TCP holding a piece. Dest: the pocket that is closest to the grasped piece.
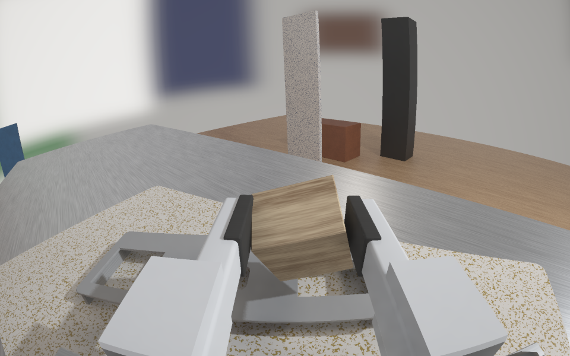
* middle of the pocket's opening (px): (332, 277)
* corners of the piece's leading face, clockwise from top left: (278, 234), (342, 221), (352, 267), (281, 280)
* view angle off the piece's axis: 26°
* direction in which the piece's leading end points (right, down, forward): [0.28, 0.62, 0.73]
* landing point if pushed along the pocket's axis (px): (313, 278)

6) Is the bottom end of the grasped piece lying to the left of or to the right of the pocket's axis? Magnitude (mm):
left, 11.5 mm

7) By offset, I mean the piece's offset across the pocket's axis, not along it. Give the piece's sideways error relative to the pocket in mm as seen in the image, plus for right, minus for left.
-11.5 mm

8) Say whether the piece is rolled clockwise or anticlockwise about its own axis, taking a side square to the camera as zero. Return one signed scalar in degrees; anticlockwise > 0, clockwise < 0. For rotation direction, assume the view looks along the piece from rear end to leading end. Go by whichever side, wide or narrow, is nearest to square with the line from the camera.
-17

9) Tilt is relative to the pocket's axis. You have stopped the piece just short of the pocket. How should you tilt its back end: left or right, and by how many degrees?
Right, 10°

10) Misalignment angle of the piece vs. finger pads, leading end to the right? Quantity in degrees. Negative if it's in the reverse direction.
16

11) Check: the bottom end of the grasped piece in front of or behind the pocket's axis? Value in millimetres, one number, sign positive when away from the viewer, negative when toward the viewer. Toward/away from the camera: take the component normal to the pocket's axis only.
-1.7

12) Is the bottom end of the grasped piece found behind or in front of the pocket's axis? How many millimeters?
in front, 1.7 mm

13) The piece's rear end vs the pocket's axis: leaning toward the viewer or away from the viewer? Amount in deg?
toward, 30°

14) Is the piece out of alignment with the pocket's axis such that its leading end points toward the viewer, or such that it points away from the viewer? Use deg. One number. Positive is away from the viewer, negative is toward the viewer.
30
